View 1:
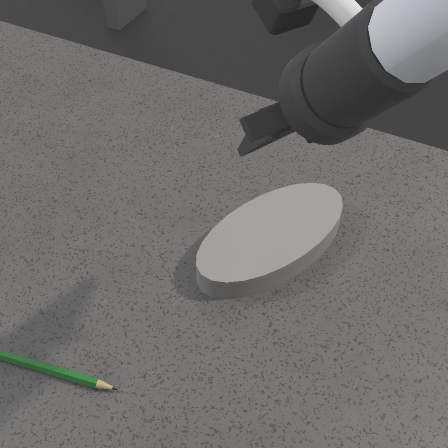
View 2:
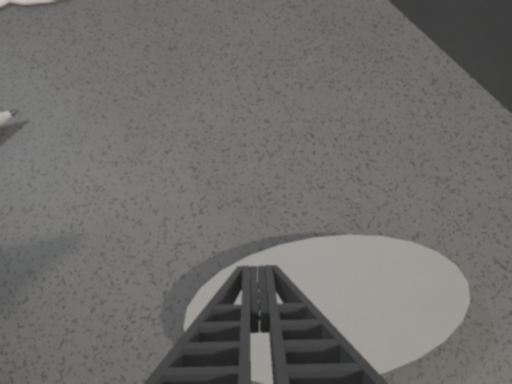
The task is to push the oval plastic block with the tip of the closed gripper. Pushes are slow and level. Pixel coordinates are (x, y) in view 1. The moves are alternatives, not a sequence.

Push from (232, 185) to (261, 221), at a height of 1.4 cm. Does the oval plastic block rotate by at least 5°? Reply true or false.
false

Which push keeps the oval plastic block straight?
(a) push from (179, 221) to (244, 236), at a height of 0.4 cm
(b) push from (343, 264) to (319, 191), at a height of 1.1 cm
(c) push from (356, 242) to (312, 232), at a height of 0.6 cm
(a)

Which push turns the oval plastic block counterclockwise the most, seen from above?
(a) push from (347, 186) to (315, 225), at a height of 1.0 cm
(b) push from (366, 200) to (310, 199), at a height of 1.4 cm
(b)
